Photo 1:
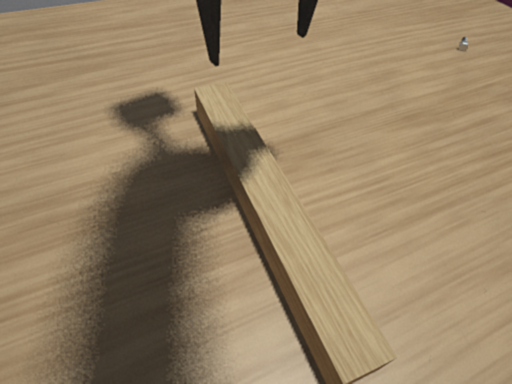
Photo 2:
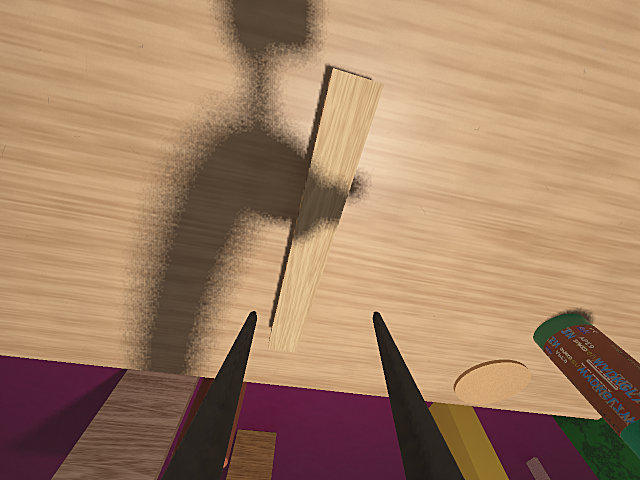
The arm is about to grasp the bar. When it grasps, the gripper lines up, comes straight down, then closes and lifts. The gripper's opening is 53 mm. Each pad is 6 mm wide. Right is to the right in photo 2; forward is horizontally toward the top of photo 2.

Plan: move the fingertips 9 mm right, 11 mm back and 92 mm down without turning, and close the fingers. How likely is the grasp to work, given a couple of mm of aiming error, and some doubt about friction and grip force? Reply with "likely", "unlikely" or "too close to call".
too close to call

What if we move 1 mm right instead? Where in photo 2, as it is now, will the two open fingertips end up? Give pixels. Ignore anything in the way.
[260, 315] and [376, 315]

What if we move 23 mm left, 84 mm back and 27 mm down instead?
[247, 370] and [321, 370]

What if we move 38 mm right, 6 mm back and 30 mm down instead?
[336, 282] and [428, 282]

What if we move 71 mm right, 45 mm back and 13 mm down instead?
[390, 351] and [478, 351]

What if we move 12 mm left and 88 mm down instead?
[265, 227] and [335, 228]

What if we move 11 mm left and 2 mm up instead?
[232, 319] and [350, 319]

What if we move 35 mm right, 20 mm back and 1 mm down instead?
[333, 342] and [438, 342]
